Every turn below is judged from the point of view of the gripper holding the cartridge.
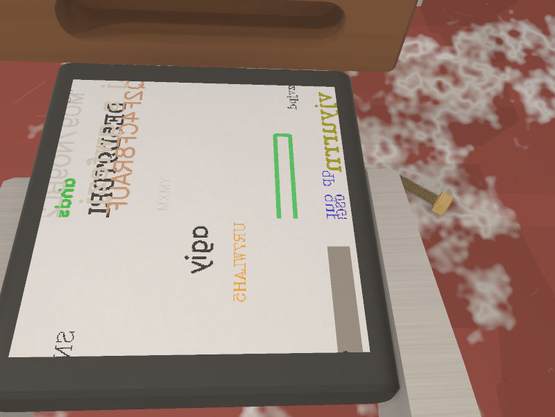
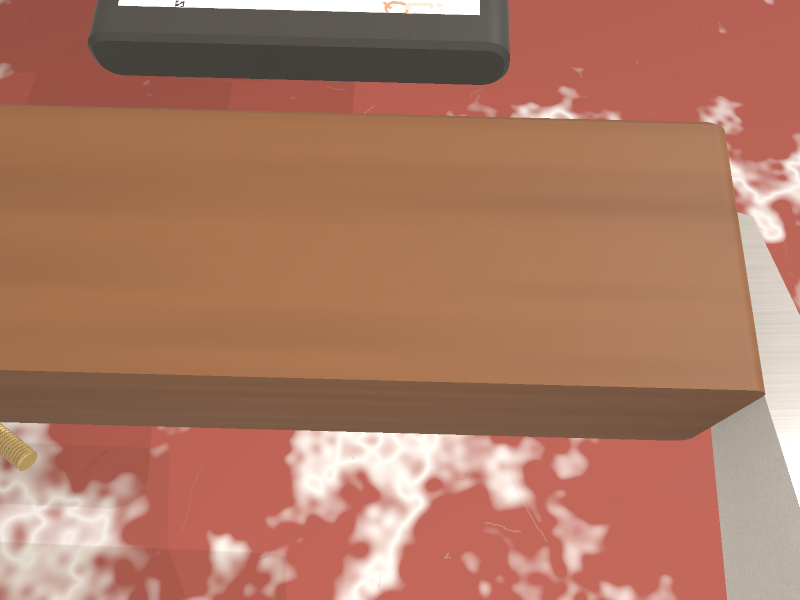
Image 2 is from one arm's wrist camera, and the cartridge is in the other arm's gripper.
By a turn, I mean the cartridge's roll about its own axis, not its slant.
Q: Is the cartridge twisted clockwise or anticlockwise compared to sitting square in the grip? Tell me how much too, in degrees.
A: clockwise, 4 degrees
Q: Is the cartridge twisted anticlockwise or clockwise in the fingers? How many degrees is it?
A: clockwise, 4 degrees
